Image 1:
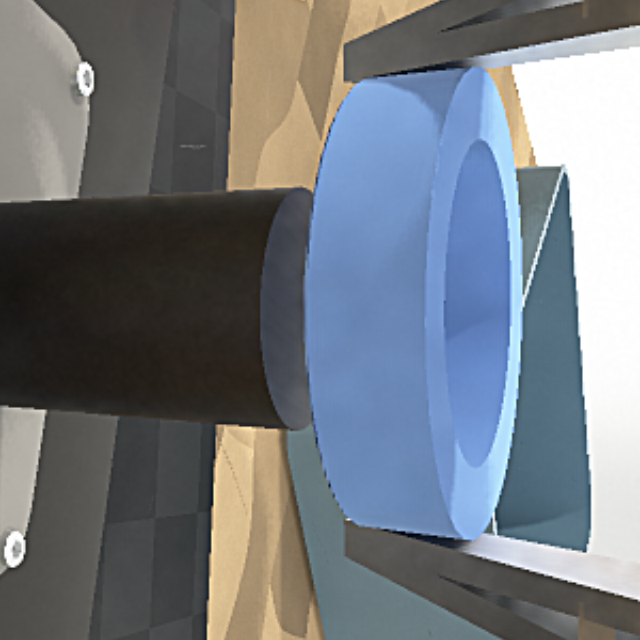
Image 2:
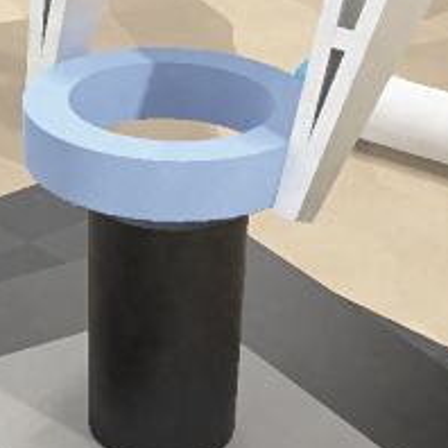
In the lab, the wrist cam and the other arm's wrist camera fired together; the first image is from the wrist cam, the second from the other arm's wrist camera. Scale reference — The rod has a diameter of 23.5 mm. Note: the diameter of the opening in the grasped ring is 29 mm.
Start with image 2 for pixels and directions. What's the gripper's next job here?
It's lined up and straight, so guide it straight on.
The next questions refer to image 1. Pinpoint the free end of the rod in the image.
(302,308)
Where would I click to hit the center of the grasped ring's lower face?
(373,302)
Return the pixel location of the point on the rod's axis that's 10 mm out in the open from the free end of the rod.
(417,310)
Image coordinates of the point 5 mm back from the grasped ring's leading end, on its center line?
(433,303)
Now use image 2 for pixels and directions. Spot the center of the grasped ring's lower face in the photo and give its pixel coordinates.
(169,158)
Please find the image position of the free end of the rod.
(169,194)
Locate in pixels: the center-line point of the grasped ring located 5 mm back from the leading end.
(171,125)
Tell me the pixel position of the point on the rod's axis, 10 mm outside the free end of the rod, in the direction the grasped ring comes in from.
(171,129)
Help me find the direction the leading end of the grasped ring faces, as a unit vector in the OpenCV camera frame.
[-0.03, 0.82, 0.58]
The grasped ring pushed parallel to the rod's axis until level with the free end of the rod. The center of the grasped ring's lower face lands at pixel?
(168,197)
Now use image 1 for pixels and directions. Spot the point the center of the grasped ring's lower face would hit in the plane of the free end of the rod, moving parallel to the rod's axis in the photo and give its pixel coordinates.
(305,301)
